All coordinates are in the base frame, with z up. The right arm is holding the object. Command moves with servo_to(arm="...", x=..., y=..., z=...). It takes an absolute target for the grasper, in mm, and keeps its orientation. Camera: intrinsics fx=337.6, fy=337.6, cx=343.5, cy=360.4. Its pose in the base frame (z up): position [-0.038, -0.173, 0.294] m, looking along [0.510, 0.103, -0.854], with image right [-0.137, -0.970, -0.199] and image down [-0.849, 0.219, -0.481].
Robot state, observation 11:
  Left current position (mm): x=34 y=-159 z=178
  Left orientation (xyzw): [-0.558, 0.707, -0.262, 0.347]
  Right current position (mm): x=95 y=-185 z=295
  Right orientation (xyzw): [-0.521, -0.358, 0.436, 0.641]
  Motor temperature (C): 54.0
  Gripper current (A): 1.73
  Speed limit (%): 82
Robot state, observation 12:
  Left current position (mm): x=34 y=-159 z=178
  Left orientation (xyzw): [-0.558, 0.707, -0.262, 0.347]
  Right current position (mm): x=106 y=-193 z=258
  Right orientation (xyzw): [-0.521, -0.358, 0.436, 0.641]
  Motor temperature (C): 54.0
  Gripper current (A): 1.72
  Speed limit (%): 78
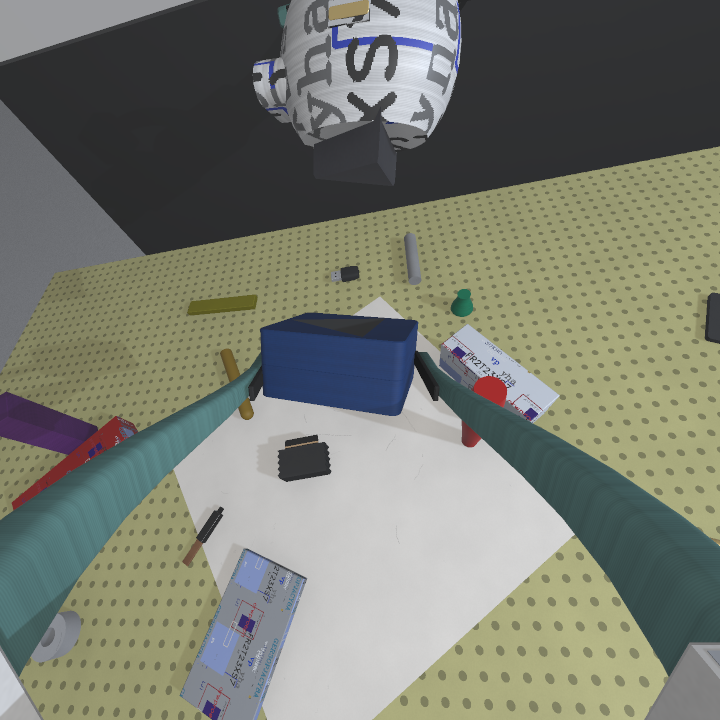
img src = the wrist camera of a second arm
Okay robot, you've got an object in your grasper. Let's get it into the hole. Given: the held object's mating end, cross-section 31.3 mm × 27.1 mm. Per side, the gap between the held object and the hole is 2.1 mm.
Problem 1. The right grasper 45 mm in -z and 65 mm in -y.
servo_to(arm="right", x=106, y=-258, z=213)

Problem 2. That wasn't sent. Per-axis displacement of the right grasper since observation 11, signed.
x=11 y=-8 z=-37
